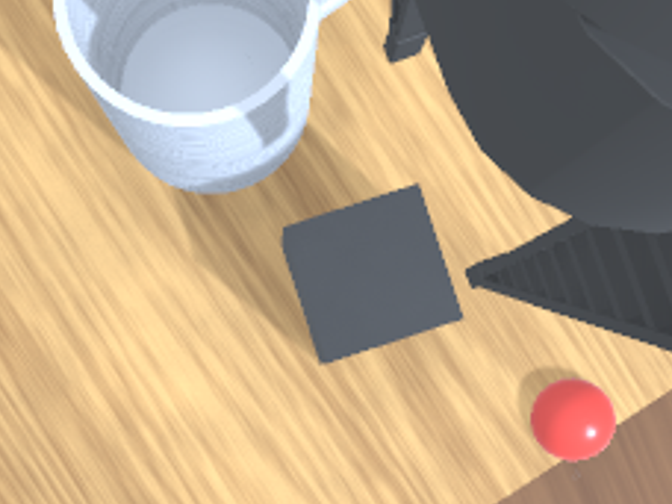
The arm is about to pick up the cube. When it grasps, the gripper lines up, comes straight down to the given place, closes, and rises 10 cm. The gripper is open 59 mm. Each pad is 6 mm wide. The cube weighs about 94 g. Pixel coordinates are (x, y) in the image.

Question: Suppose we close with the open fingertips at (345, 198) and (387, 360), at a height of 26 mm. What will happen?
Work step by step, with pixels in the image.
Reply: Way in: clear.
The fingers overlap it by 21 mm from their tips.
Width at the pads: 47 mm
Once gripped, the pads press on it head-on.
Weight: about 94 g
Center of mass: (366, 280), 1 mm horizontally from the middle of where it's gripped
The pads can hold that.
Answer: It's held firmly, and lifts cleanly.
